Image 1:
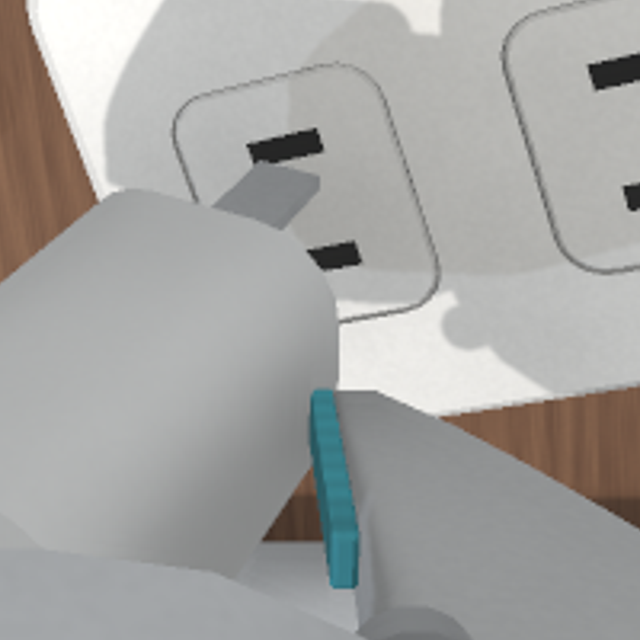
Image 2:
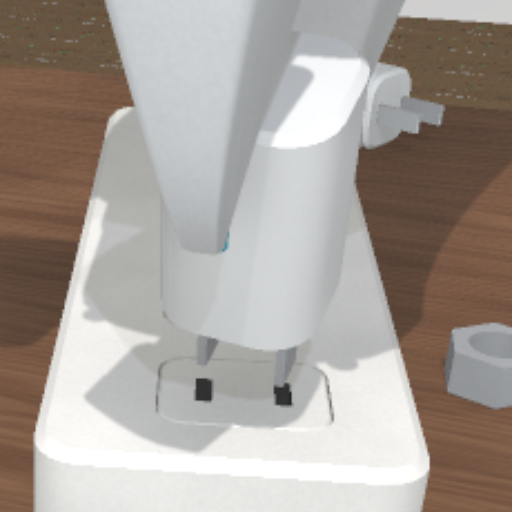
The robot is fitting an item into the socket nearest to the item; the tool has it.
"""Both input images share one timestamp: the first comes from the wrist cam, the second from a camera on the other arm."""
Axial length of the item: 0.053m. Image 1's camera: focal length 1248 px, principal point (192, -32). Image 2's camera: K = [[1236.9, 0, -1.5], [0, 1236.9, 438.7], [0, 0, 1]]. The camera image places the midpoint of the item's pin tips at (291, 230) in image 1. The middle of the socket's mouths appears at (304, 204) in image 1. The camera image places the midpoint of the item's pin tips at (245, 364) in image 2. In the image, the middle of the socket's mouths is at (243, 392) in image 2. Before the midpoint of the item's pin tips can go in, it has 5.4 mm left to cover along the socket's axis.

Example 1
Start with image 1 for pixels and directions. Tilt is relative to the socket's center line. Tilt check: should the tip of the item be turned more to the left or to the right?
left
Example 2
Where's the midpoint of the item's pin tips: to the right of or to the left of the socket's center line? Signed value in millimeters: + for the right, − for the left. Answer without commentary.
-0.5
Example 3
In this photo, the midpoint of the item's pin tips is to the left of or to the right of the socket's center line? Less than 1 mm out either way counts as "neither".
neither
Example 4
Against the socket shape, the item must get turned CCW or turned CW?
CCW
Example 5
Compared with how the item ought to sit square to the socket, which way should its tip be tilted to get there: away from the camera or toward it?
Away from the camera
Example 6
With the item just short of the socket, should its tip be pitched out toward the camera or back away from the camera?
Back away from the camera
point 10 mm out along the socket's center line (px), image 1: (289, 253)
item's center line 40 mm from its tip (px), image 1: (45, 500)
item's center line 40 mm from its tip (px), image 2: (260, 158)
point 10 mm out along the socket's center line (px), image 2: (248, 337)
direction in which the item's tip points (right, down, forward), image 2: [0.10, 0.65, 0.75]
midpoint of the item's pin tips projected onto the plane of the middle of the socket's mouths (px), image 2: (242, 393)
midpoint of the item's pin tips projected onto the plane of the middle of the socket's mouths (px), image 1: (299, 204)
